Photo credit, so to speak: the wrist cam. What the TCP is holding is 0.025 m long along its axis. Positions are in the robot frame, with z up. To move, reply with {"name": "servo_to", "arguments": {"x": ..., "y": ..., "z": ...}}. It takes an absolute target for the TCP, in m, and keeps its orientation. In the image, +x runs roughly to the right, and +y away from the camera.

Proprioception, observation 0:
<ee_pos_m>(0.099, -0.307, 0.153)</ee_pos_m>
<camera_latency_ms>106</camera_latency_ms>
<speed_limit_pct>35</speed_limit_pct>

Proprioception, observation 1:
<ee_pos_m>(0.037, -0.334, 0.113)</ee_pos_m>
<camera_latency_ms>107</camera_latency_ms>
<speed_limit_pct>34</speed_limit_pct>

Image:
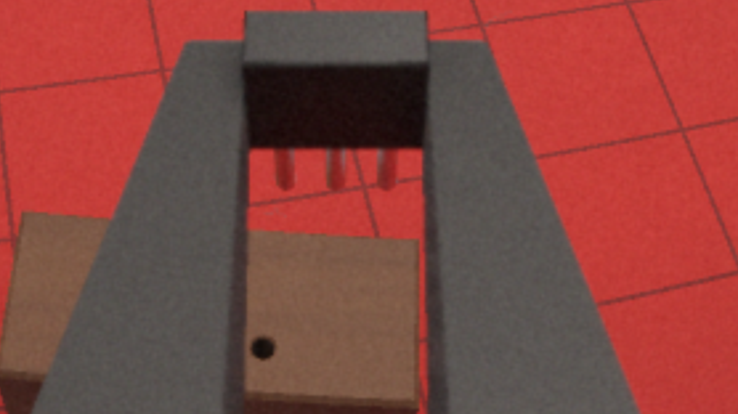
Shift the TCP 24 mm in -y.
{"name": "servo_to", "arguments": {"x": 0.037, "y": -0.358, "z": 0.113}}
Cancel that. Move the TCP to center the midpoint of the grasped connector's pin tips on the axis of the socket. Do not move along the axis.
{"name": "servo_to", "arguments": {"x": 0.026, "y": -0.333, "z": 0.113}}
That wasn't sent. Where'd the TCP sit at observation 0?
(0.099, -0.307, 0.153)
